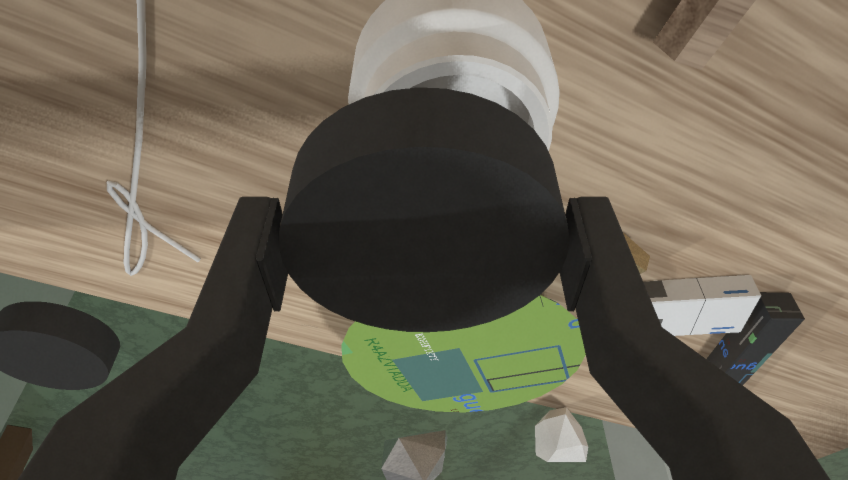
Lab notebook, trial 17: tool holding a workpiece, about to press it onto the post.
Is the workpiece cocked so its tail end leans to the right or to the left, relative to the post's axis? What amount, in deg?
0°

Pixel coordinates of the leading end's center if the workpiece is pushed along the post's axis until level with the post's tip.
(423, 111)

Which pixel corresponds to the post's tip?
(455, 145)

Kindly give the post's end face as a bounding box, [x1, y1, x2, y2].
[362, 61, 548, 211]

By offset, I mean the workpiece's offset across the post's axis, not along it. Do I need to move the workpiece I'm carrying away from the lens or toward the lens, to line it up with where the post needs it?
I need to move it away from the lens.

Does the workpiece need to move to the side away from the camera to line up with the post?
Yes

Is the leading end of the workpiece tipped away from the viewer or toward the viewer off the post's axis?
toward

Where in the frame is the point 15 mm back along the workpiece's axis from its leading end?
(424, 252)

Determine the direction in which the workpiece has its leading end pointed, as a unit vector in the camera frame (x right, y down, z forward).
[0.00, -0.76, 0.65]

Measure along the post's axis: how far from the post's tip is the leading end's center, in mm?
32.1 mm

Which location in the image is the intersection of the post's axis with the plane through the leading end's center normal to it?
(460, 232)

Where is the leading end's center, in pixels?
(423, 198)

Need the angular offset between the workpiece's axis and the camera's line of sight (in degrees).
45°

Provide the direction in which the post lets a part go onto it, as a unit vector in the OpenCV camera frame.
[0.00, -0.74, 0.67]

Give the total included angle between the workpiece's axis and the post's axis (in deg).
2°
